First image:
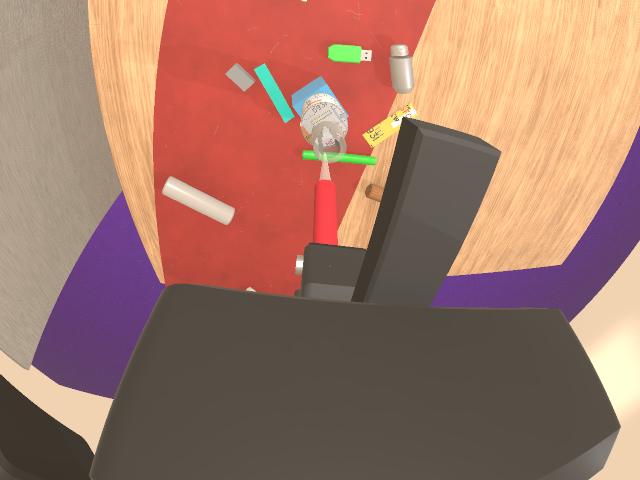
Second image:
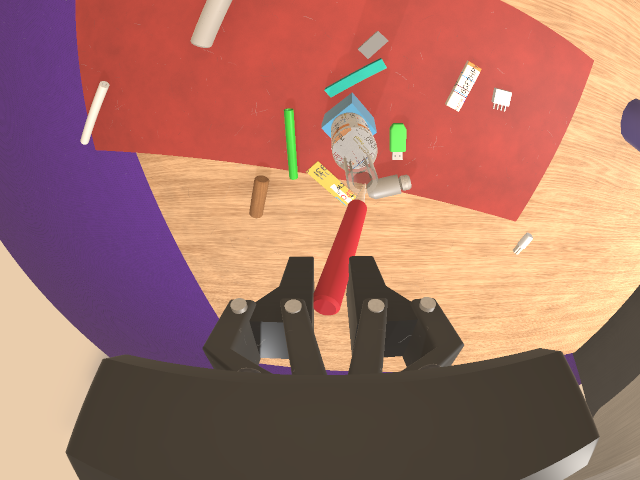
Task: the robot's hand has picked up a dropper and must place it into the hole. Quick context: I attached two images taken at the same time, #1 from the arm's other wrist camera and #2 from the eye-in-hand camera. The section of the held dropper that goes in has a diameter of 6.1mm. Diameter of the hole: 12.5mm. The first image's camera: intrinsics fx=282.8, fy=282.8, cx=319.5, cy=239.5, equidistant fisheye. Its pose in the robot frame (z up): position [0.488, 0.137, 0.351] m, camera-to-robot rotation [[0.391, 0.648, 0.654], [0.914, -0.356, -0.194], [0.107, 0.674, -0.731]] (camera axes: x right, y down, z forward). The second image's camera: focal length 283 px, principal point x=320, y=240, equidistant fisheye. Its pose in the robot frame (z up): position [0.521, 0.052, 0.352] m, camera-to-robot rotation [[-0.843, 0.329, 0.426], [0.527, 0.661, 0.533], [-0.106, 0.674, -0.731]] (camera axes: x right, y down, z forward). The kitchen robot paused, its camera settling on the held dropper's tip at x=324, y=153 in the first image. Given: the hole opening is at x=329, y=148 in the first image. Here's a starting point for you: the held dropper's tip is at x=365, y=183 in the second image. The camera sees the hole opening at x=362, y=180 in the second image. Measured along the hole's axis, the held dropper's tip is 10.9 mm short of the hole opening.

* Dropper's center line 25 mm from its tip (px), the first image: x=325, y=182
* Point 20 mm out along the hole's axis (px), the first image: x=332, y=160
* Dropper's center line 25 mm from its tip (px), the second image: x=358, y=204
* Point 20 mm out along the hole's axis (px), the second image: x=366, y=196
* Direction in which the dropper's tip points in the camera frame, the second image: [0.27, -0.58, 0.77]
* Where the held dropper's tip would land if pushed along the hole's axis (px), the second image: x=362, y=175
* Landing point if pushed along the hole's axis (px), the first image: x=323, y=147

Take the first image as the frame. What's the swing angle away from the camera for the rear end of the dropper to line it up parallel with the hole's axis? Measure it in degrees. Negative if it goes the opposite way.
-13

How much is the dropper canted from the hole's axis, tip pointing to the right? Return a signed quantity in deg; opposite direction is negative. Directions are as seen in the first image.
6

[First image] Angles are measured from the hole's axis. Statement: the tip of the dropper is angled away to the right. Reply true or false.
true

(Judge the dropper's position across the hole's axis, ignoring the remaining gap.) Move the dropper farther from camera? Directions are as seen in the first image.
Yes

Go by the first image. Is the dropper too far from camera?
No

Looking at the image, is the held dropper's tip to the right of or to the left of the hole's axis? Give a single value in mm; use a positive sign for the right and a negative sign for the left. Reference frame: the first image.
-3.3

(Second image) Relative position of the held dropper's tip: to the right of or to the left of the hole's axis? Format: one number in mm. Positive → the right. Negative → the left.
1.1

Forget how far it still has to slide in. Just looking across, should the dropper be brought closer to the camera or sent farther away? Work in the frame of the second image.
farther away

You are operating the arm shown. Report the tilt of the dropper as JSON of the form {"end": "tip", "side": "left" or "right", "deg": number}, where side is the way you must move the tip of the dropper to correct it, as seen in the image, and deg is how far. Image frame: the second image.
{"end": "tip", "side": "left", "deg": 13}

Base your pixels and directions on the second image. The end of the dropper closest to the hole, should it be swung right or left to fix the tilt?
It should be swung left.
